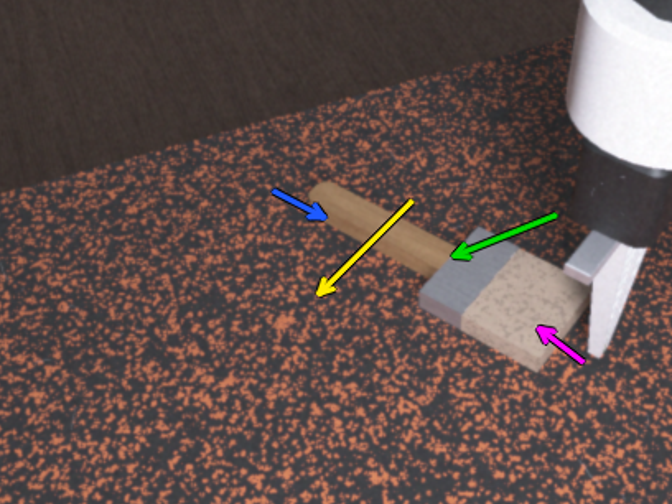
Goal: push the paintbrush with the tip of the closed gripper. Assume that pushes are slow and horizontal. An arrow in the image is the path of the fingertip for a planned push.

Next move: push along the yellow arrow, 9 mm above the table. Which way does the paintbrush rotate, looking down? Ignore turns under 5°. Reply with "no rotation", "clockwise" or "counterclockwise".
counterclockwise
